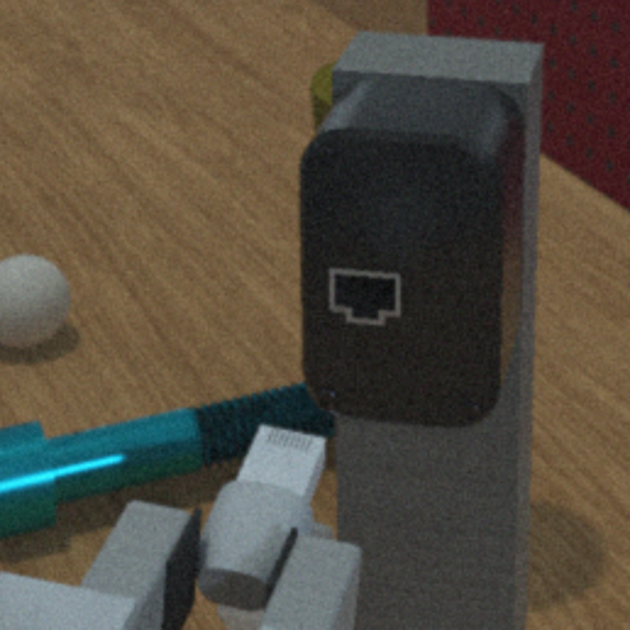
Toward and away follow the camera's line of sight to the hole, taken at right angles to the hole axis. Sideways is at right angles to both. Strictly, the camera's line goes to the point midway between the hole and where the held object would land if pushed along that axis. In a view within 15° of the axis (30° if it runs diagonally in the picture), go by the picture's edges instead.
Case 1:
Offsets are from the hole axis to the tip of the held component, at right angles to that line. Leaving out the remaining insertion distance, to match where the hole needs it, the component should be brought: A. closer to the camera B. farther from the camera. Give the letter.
A
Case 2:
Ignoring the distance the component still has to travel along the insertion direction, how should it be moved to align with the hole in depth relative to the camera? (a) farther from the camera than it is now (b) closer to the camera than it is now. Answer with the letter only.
b
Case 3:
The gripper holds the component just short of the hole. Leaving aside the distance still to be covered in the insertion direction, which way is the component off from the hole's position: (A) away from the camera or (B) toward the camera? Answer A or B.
A
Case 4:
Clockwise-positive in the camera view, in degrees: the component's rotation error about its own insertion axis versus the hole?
6°
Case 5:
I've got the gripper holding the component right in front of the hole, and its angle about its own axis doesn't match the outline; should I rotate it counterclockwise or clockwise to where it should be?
Rotate it 6° counterclockwise.
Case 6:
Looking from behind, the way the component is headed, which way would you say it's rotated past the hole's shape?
Clockwise.
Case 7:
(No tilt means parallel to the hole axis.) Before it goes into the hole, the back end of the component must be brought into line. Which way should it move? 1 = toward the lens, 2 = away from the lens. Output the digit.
1
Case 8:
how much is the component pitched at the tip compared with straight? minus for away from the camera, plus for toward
+10°
